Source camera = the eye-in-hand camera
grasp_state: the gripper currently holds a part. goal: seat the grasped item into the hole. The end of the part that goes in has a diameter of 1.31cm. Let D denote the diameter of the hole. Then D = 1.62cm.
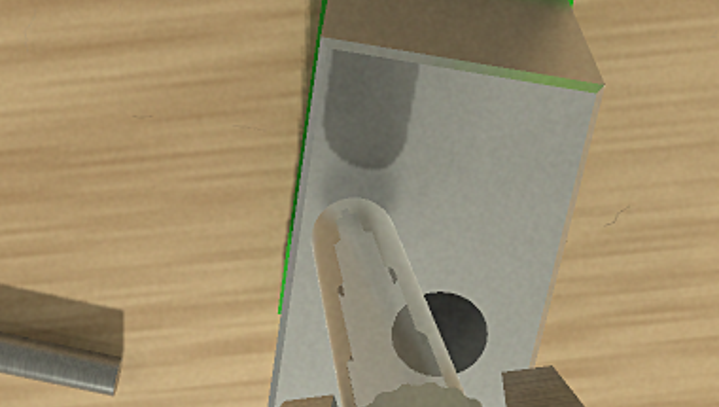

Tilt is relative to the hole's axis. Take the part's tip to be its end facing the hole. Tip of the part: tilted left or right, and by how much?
Left by 6°

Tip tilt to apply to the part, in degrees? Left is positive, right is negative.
-6°

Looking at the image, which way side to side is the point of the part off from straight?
Left

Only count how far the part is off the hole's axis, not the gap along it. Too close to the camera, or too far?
Too close.

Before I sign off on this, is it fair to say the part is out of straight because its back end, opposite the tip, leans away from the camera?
No

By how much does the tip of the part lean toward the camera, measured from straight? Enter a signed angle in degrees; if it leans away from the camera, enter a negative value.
-9°

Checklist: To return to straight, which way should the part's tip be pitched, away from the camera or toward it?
The tip should be pitched 9° toward the camera.

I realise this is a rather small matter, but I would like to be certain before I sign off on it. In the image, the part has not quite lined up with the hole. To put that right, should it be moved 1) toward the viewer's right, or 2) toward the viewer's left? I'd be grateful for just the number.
1

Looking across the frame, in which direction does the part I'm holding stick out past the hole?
To the left.
